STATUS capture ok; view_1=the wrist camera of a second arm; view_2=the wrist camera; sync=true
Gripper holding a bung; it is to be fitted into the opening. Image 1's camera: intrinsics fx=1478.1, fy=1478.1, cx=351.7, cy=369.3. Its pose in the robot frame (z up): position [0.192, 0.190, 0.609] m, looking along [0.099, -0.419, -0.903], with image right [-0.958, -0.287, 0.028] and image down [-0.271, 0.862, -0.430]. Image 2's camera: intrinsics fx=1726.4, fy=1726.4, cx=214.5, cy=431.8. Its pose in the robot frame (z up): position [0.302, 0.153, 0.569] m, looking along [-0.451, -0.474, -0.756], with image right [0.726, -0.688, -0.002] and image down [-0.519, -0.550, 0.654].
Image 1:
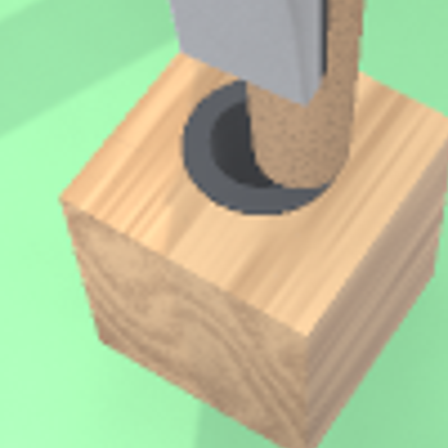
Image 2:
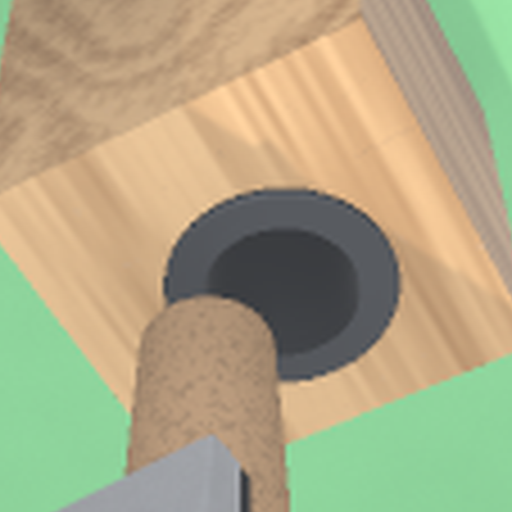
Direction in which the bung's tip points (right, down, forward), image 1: [-0.03, 0.43, 0.90]
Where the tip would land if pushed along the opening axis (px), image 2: (207, 312)
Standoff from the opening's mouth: 6.5 mm
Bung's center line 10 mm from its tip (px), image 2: (206, 416)
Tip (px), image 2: (207, 351)
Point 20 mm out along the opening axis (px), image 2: (288, 422)
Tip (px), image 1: (302, 148)
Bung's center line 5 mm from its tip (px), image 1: (301, 127)
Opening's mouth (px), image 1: (263, 141)
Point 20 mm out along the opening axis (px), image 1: (259, 57)

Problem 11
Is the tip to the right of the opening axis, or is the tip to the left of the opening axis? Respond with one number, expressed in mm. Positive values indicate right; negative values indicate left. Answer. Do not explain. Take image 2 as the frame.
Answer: -7.6

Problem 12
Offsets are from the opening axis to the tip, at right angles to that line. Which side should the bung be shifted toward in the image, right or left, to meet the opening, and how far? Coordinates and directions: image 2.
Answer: Right, 7.6 mm
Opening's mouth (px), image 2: (282, 294)
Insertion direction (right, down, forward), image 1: [-0.03, 0.43, 0.90]
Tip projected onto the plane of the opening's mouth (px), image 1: (302, 173)

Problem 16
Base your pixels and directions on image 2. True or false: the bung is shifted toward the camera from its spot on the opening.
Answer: False

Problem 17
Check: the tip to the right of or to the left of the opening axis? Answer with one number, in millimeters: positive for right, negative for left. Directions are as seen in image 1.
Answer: +5.6

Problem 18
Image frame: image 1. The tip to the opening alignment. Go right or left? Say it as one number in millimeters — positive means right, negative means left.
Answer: -5.6
